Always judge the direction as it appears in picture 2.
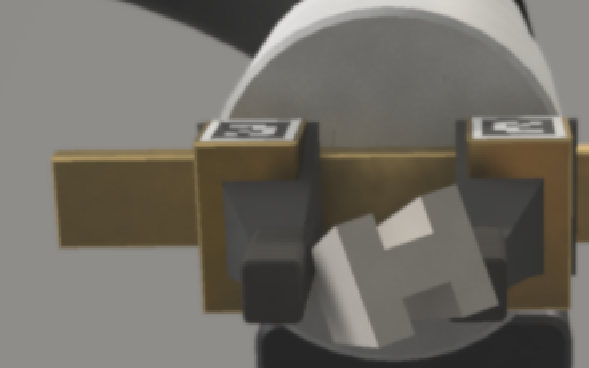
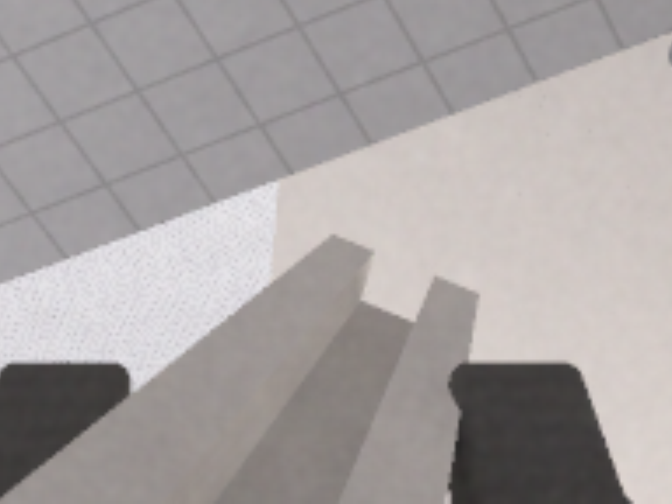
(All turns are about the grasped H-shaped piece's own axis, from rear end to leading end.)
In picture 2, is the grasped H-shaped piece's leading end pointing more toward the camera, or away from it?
Away

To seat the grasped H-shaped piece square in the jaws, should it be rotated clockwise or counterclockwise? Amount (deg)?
19° counterclockwise

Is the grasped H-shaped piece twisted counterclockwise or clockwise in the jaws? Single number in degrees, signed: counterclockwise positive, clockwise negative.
-19
